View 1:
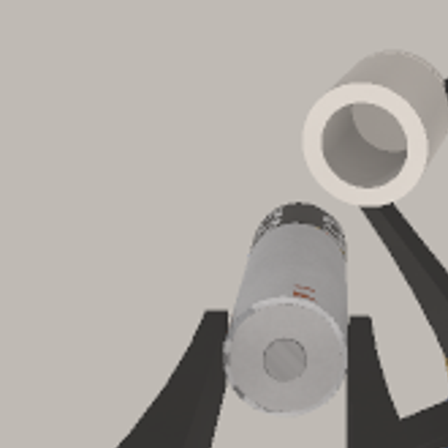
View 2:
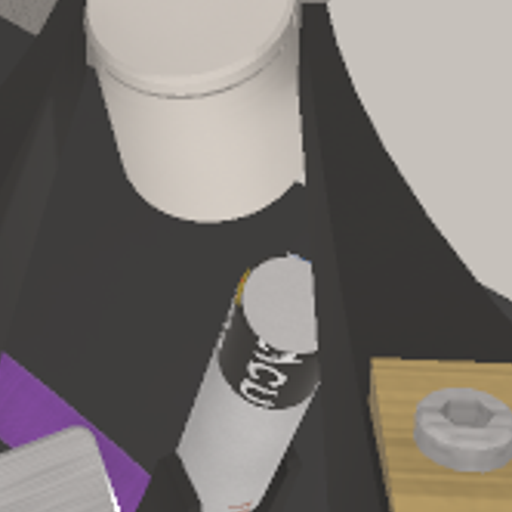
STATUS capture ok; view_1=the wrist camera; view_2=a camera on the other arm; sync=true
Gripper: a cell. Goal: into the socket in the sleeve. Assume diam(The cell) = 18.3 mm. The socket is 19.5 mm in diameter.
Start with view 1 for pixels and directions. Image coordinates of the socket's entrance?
[364, 145]

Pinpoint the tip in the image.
[299, 247]

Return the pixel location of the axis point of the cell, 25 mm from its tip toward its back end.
[295, 282]

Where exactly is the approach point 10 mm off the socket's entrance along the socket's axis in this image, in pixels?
[352, 159]

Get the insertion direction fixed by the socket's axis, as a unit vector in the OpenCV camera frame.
[0.28, -0.34, 0.90]

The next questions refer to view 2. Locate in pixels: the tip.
[293, 304]

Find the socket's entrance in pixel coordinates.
[216, 136]

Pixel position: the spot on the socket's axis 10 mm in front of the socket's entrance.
[223, 175]

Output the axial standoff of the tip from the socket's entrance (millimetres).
36

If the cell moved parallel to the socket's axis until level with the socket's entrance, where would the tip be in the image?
[272, 175]

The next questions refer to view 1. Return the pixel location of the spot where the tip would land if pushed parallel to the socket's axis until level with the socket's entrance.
[346, 188]

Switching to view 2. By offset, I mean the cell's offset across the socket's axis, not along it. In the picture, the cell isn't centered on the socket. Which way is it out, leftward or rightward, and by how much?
Rightward, 7 mm

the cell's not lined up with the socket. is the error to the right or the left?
to the right

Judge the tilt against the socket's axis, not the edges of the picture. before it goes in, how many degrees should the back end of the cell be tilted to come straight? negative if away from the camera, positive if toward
+3°

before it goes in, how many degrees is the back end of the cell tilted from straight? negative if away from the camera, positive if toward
-3°

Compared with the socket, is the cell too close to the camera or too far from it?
Too close

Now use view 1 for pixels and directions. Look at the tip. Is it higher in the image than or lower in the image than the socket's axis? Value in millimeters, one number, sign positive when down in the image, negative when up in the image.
10

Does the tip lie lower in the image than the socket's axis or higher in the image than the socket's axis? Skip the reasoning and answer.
Lower
